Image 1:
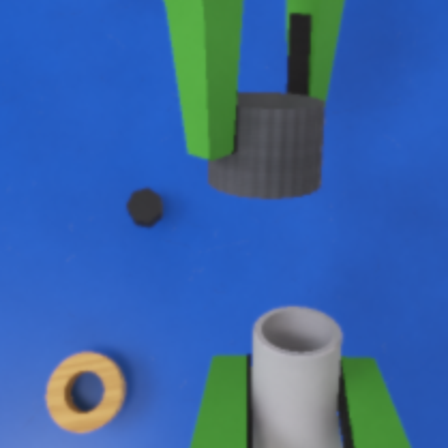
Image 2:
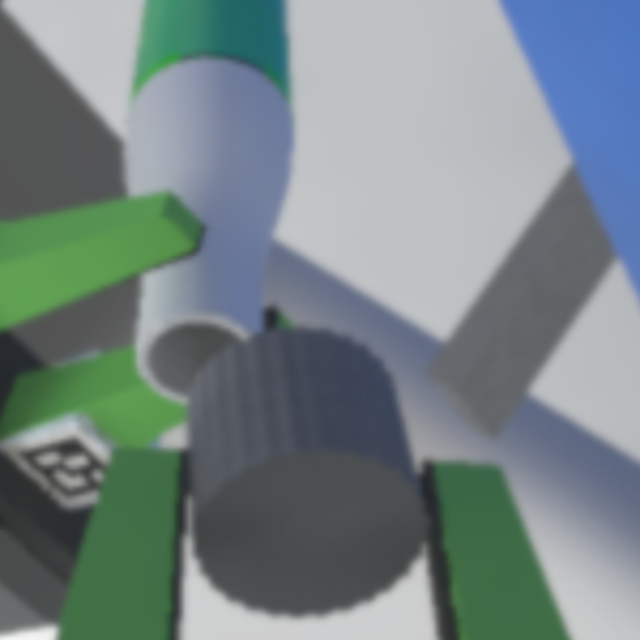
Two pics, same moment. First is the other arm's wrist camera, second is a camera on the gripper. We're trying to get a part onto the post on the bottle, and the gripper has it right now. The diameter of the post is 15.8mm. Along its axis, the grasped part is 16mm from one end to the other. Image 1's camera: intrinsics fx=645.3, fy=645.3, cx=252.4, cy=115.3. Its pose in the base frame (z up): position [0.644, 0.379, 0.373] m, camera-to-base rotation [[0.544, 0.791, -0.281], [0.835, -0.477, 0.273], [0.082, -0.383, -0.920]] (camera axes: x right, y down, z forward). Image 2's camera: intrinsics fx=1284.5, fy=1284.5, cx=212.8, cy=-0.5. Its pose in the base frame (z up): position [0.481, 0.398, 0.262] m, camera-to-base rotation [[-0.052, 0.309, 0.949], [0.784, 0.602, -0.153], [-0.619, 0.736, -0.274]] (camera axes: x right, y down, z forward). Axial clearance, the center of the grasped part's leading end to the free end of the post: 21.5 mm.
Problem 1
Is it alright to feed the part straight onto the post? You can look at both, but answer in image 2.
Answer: No. Tilt the part's tail end 4.6° to the left and 2.4° away from the viewer, pivoting on its leading end. Move the part 10.4 mm to the left and 14.8 mm away from the viewer. Then guide it straight on.
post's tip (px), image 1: (297, 329)
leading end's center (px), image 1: (264, 182)
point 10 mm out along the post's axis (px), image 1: (299, 279)
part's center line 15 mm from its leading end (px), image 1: (267, 106)
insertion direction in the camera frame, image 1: [-0.02, 0.97, 0.26]
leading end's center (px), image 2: (291, 408)
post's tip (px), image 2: (199, 361)
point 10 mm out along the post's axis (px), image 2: (196, 423)
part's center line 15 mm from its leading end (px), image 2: (308, 526)
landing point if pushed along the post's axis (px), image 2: (285, 270)
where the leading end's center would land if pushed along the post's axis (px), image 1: (261, 280)

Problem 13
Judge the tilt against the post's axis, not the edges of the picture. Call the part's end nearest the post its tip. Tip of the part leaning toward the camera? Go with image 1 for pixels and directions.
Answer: Yes
